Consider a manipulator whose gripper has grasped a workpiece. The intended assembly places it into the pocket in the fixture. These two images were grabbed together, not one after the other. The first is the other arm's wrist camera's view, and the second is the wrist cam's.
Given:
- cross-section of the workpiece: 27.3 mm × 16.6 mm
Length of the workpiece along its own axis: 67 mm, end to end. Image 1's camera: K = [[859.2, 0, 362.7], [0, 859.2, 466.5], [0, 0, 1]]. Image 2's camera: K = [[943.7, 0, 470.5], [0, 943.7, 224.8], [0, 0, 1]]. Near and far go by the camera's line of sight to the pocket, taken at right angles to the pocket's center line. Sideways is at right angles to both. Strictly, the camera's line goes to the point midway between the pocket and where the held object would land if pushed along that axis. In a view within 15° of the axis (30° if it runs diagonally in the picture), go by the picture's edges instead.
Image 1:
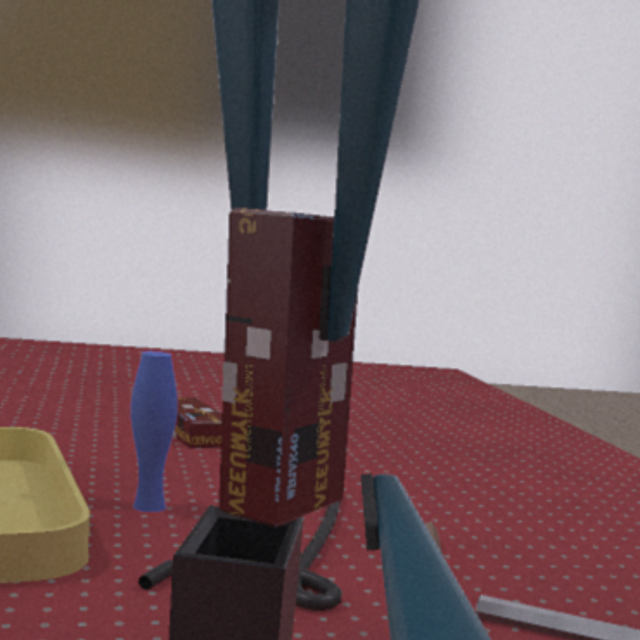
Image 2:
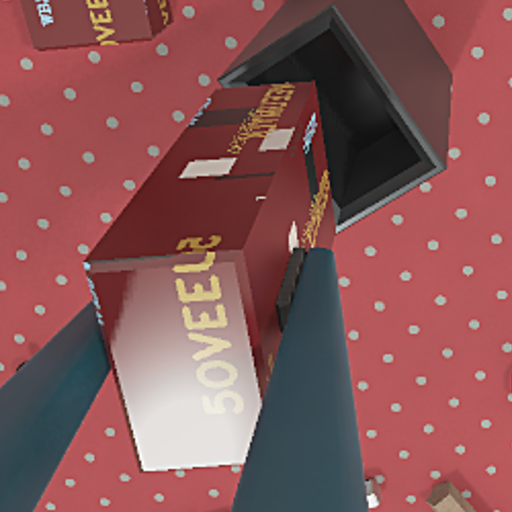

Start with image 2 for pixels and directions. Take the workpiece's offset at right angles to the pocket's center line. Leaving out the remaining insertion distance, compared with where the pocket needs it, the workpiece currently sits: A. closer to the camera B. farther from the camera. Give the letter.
B
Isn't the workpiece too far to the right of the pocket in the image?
No
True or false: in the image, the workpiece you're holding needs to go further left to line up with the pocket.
False
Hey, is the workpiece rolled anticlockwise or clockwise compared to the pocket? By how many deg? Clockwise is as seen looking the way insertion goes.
28.2° clockwise
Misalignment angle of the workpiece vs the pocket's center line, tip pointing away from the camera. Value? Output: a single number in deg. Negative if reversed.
1.5
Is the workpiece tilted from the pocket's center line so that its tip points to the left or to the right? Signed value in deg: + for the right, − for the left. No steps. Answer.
-1.5
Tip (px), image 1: (283, 506)
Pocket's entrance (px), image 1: (244, 533)
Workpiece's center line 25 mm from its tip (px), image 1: (288, 403)
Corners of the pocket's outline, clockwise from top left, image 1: (219, 510), (289, 518), (272, 560), (191, 550)
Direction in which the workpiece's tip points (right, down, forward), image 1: [-0.08, 0.96, 0.26]
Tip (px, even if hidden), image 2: (278, 159)
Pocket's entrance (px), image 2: (333, 126)
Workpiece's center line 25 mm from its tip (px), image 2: (253, 217)
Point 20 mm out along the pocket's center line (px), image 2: (317, 165)
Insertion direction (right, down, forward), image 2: [0.00, -0.42, 0.91]
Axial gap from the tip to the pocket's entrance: 9 mm
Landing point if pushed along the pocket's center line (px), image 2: (287, 143)
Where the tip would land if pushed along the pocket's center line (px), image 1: (279, 540)
